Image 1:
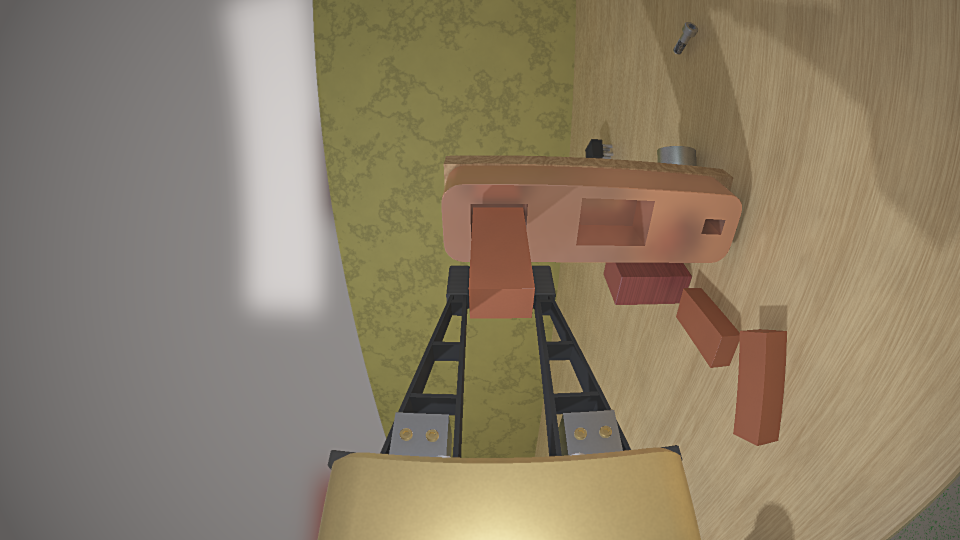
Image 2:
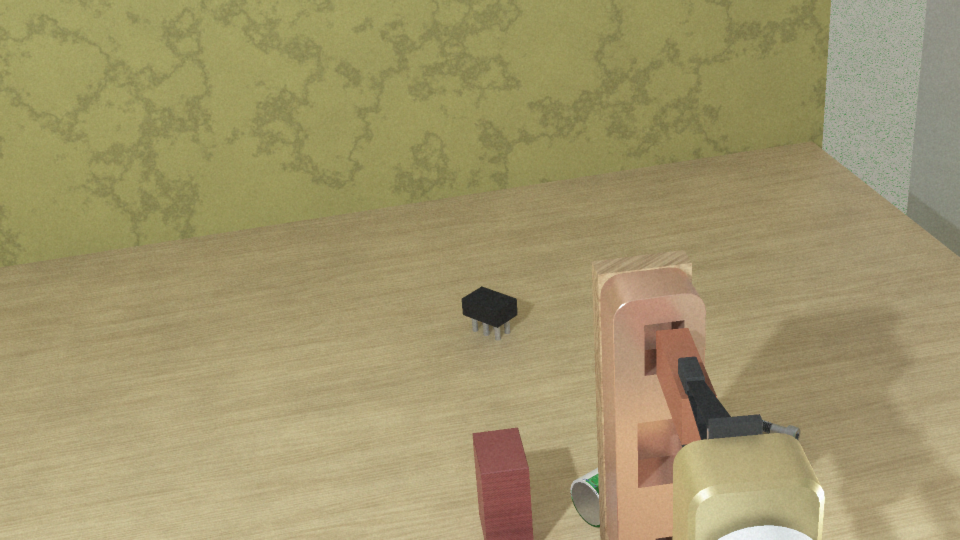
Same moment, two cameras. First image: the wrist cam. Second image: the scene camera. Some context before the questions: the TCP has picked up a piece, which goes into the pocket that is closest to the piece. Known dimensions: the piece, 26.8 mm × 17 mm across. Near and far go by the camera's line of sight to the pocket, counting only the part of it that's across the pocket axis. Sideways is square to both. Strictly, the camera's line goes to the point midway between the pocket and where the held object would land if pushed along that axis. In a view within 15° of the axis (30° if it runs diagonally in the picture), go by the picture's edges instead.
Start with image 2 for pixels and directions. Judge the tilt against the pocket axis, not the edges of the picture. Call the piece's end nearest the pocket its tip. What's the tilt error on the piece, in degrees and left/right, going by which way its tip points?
4° right
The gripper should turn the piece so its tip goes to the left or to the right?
So the tip goes to the left.
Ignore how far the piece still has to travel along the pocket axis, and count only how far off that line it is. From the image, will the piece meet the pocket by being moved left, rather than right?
Yes
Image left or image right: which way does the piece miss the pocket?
Image right
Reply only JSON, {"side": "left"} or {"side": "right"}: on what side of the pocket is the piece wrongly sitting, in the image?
{"side": "right"}
